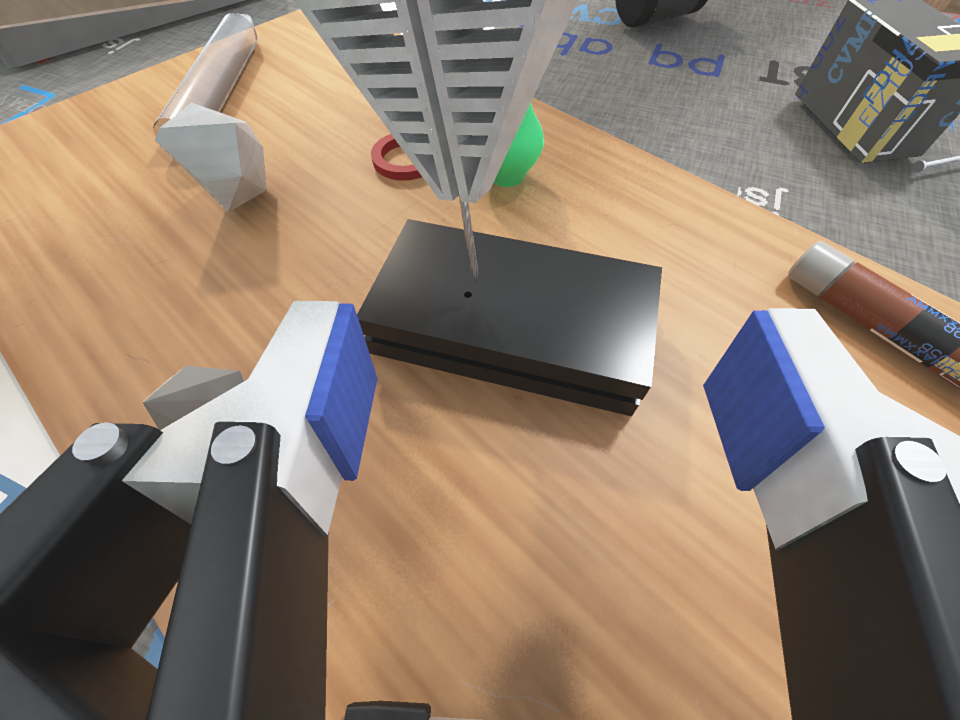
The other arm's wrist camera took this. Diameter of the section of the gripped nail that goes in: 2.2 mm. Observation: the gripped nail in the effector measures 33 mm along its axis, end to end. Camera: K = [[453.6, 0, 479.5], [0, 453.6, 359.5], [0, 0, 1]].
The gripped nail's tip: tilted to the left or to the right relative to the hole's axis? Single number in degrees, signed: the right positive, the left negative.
6

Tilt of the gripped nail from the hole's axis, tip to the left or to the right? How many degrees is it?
Right, 6°

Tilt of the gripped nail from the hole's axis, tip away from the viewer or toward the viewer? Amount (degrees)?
Toward, 19°

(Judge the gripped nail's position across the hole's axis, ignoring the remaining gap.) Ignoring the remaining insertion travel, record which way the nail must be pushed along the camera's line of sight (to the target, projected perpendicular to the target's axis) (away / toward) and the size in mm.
Away, 1 mm

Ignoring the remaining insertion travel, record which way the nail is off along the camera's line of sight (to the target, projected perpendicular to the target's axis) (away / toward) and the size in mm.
Toward, 1 mm
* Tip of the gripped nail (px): [476, 282]
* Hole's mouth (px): [467, 294]
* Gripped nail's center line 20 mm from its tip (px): [466, 217]
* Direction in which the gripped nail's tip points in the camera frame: [0.13, 0.77, 0.62]
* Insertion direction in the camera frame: [0.01, 0.53, 0.85]

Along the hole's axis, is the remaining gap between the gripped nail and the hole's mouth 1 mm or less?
No
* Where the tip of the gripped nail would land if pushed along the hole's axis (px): [476, 296]
